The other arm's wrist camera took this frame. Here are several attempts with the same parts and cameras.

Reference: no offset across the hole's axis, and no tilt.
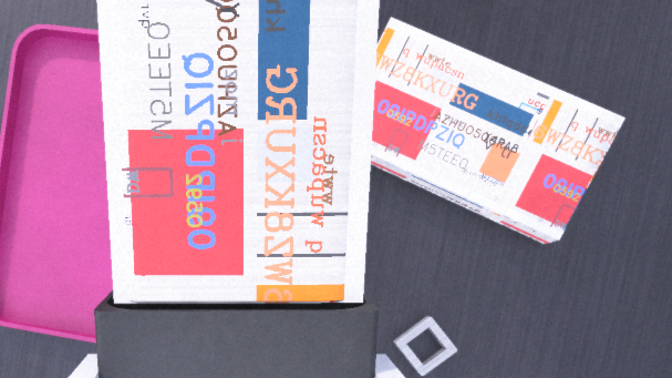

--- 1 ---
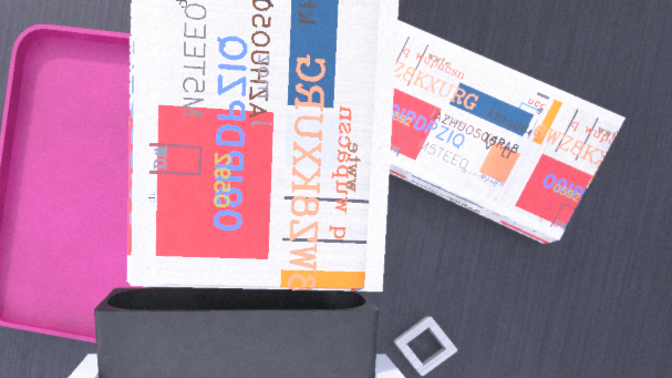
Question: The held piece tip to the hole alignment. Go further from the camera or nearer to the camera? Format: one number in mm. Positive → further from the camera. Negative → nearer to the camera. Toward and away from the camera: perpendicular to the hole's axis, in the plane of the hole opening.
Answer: 3.7

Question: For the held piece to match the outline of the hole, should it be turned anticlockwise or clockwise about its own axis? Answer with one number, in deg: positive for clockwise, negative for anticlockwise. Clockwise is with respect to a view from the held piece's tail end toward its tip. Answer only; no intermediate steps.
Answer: 9.8

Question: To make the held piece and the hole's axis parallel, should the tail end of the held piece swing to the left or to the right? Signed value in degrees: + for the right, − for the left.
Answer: -1.8

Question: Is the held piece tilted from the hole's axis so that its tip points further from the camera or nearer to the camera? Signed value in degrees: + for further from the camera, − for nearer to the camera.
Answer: -9.3

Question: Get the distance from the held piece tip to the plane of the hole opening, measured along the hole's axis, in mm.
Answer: 3.9 mm

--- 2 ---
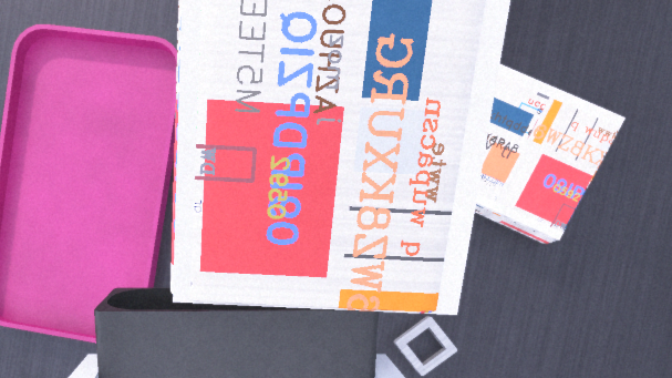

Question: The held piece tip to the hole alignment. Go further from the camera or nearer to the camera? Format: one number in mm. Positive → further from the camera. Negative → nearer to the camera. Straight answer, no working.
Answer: 18.4

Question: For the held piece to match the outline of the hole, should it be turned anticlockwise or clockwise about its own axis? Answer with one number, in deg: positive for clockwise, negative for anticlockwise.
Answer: 2.5

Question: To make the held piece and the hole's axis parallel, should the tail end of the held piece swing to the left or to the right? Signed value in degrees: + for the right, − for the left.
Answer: -3.5

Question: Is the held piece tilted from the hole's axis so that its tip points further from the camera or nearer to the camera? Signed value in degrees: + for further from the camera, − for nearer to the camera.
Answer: 1.3

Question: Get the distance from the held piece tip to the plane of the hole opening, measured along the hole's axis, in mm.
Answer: 4.6 mm

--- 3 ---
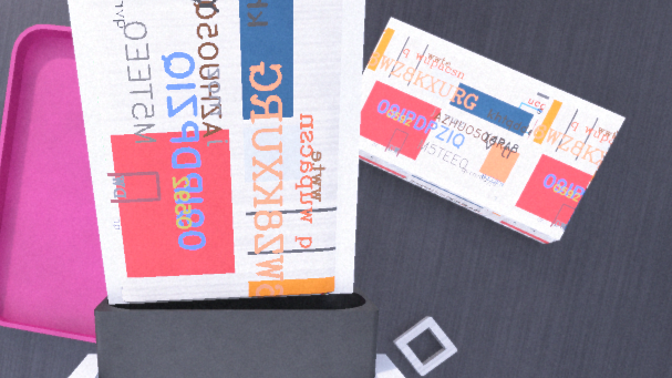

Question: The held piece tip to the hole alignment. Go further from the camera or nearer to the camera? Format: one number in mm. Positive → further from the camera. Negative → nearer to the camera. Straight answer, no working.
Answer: -2.9

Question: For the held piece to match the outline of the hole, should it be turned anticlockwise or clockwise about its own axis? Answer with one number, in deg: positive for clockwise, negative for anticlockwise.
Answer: 1.4

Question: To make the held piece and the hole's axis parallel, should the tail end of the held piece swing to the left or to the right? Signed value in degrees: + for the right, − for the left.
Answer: 2.2

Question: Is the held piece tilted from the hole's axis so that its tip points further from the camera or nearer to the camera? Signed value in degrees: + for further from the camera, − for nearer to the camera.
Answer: 8.8

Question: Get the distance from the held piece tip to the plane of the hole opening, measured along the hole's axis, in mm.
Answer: 2.9 mm
